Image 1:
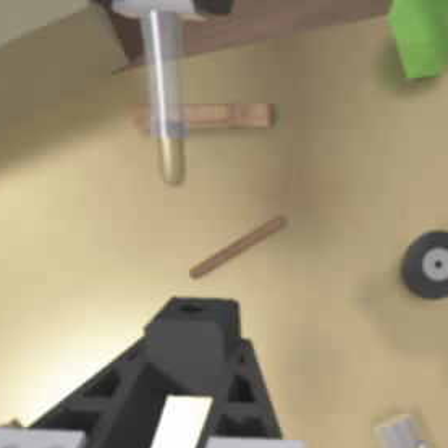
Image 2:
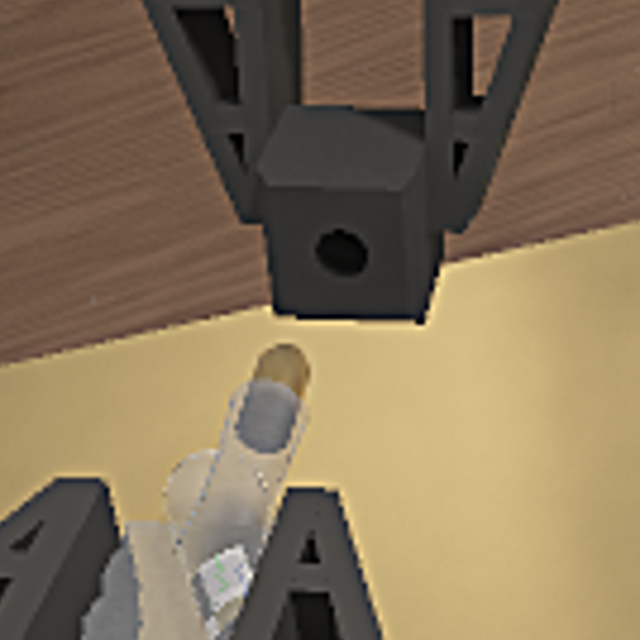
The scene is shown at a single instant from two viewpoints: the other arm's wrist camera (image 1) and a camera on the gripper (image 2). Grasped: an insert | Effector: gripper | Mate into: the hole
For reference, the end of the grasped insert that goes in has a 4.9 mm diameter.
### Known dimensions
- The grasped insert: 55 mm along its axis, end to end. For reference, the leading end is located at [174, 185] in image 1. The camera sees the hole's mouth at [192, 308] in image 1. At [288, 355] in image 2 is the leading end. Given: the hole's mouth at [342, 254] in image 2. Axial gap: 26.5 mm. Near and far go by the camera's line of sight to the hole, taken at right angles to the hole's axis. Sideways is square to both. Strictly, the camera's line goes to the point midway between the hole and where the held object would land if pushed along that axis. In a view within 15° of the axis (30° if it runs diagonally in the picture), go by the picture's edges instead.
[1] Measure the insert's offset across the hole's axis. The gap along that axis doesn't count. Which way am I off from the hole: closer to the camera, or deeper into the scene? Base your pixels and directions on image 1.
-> Closer to the camera.

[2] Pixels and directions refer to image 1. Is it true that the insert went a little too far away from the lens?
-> No

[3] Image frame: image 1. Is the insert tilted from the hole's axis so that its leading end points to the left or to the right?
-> left

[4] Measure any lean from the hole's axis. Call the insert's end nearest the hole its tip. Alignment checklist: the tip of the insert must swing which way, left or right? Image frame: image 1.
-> right

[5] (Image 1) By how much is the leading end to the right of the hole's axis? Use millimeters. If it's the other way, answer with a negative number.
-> -1

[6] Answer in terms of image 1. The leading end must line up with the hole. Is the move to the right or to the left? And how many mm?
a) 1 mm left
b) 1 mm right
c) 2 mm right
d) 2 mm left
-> b

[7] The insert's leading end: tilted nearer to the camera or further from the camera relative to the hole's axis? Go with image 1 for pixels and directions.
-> nearer

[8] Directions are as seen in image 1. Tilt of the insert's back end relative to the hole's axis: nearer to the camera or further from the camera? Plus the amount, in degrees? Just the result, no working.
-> further, 4.4°
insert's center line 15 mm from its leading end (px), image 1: [167, 101]
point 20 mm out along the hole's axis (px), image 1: [182, 216]
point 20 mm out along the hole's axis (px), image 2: [305, 348]
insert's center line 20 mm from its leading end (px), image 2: [242, 490]
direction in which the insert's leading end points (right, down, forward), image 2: [0.07, -0.69, 0.72]
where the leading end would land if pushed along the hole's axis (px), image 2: [339, 228]
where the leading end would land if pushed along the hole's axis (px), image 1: [188, 313]
